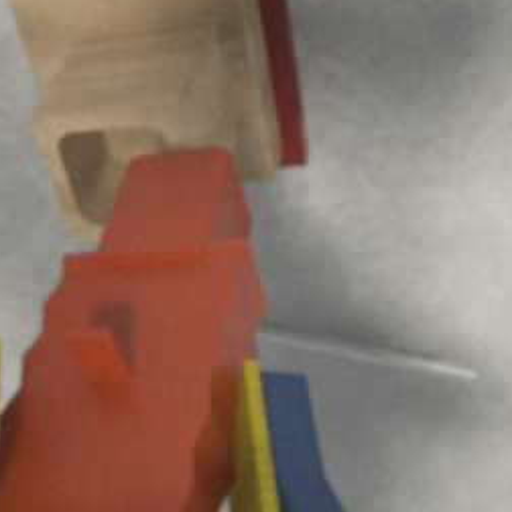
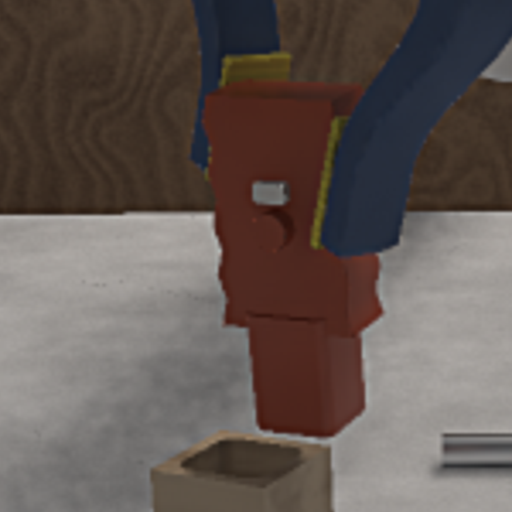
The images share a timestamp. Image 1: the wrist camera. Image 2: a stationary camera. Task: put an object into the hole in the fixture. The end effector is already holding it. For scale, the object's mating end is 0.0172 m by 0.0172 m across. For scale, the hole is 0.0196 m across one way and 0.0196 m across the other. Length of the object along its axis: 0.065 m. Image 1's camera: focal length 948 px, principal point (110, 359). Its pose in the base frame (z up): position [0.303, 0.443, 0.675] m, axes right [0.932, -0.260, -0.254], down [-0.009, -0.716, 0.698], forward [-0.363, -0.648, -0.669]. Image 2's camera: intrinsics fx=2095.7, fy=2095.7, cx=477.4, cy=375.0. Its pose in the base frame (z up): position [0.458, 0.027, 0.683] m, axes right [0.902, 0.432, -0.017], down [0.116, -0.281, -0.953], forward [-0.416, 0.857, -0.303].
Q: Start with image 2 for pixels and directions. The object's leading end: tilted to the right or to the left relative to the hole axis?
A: Right
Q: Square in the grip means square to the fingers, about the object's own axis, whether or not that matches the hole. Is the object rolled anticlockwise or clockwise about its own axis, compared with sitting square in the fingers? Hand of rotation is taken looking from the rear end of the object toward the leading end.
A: Anticlockwise
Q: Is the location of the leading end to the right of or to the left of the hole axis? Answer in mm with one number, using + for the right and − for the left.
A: 14
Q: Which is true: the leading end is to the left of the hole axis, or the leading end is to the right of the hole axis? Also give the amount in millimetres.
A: Right, 14 mm
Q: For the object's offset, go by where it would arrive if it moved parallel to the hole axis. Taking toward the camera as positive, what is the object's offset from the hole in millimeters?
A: 6 mm
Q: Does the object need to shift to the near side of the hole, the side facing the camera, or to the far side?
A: far
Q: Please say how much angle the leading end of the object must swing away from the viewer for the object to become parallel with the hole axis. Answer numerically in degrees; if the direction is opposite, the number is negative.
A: -3
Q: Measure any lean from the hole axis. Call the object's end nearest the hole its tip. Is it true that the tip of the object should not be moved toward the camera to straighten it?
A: No
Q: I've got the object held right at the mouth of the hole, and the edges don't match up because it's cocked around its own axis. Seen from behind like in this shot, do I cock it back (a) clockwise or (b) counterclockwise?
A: a
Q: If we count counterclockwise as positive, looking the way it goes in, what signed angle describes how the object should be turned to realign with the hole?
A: -3°
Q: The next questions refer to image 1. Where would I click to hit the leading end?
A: (191, 191)
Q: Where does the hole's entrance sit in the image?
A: (120, 178)
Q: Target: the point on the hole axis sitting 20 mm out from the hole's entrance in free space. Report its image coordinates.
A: (89, 250)
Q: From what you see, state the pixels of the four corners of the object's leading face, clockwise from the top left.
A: (128, 156), (228, 143), (252, 226), (158, 235)
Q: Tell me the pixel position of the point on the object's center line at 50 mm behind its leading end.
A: (117, 444)
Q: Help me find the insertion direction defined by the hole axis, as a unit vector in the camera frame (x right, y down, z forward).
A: [0.25, -0.70, 0.67]
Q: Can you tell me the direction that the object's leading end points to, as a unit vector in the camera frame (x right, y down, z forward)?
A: [0.24, -0.75, 0.62]
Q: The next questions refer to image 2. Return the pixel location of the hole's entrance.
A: (241, 457)
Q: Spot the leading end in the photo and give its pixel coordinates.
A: (312, 419)
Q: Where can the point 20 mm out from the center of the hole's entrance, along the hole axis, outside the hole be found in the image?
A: (236, 361)
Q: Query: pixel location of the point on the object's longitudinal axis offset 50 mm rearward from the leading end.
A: (290, 170)
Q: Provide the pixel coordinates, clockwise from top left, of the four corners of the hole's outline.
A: (172, 466), (226, 436), (309, 448), (258, 480)
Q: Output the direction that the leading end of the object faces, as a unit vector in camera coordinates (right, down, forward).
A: [0.05, 0.93, 0.36]
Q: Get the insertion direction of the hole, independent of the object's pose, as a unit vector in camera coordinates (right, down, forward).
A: [0.02, 0.95, 0.30]
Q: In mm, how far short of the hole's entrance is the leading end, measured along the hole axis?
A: 9 mm
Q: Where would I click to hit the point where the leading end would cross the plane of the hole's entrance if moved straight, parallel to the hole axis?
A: (314, 464)
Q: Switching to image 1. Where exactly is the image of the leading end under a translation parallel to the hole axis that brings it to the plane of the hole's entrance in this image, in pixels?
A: (202, 159)
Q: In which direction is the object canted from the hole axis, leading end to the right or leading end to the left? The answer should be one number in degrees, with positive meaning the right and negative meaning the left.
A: -2
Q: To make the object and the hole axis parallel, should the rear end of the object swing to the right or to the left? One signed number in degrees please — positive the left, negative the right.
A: 2
